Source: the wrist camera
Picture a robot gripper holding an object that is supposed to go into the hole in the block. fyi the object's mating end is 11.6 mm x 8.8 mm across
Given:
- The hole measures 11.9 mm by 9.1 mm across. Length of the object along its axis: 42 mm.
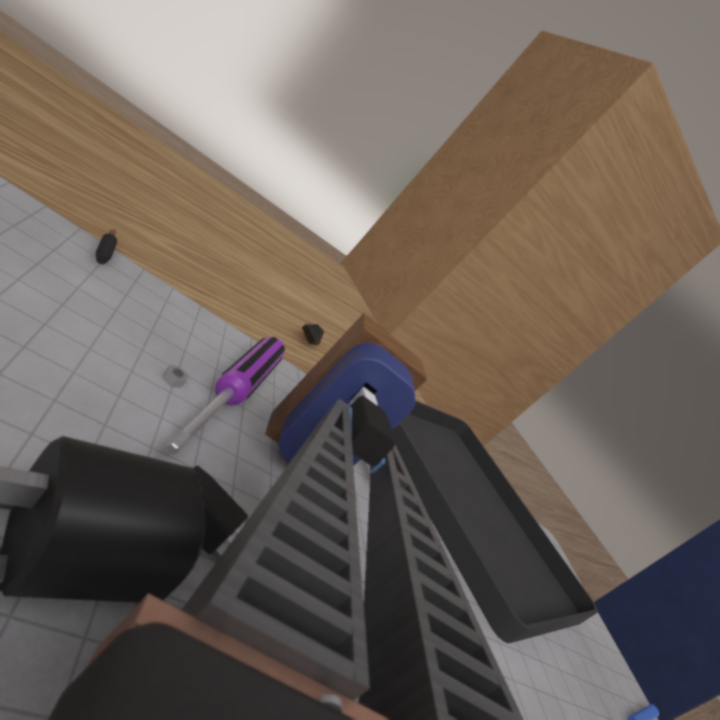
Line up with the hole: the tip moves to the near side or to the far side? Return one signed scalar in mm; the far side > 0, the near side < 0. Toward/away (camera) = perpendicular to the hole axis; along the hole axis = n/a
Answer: -0.2

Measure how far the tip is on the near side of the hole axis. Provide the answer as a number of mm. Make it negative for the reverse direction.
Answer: -0.2

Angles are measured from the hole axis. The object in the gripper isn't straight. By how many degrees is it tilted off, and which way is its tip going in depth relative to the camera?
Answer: 6°, tip away from the camera

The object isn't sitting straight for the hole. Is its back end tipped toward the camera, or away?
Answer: Toward

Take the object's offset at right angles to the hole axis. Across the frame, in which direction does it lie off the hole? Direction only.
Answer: left

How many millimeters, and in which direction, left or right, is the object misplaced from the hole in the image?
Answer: 1.4 mm, left

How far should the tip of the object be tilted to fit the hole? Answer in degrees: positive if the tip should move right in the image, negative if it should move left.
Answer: +6°

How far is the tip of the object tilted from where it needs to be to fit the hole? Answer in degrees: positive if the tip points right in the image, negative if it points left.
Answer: -6°

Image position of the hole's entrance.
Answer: (363, 395)

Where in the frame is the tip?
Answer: (360, 400)

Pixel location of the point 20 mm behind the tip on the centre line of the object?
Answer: (365, 420)

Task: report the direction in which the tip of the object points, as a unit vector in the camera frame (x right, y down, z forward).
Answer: [-0.10, -0.31, 0.94]

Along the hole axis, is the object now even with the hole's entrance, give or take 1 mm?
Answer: No

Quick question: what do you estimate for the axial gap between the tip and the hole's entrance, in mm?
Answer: 4.7

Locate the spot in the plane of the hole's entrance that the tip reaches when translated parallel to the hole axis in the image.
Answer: (360, 395)
